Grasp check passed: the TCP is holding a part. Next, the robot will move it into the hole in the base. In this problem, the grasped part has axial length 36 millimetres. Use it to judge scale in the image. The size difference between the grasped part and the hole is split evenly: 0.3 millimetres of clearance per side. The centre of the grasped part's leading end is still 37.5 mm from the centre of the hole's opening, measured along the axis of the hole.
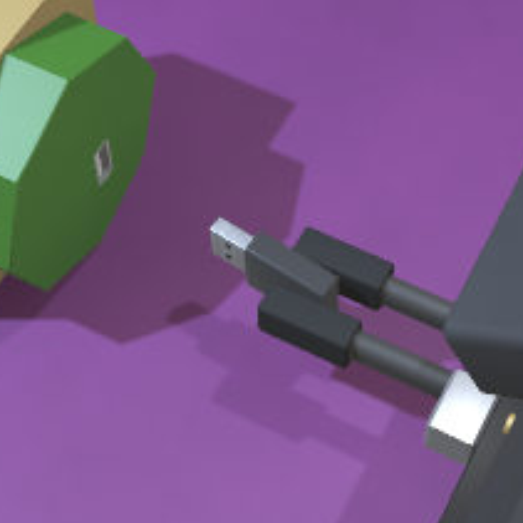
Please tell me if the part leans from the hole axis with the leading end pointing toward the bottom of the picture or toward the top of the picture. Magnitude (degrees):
Up, 7°
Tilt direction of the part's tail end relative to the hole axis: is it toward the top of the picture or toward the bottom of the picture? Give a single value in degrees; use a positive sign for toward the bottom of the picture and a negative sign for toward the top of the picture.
+7
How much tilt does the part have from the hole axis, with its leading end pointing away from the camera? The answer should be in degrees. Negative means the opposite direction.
+4
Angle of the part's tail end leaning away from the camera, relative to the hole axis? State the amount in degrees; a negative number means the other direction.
-4
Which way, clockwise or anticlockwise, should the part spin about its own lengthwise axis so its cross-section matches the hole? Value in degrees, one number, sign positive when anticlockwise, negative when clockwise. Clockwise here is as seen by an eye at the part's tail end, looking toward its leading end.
-1
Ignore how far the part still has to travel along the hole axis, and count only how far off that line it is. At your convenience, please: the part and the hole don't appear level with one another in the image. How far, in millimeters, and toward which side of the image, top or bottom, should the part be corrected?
Toward the top, 5 mm
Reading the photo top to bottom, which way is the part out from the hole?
Toward the bottom
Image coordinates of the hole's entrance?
(103, 162)
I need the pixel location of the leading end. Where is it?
(215, 234)
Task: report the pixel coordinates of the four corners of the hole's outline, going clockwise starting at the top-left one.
(106, 141), (110, 169), (100, 183), (95, 155)
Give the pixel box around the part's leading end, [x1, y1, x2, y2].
[209, 216, 222, 252]
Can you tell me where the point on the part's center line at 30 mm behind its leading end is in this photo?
(310, 292)
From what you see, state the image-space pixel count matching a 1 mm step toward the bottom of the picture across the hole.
3.7
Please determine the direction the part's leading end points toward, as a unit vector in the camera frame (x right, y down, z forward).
[-0.82, -0.48, 0.32]
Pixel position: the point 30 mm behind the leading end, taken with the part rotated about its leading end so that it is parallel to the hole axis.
(319, 280)
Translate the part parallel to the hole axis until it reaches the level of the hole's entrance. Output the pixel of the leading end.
(92, 179)
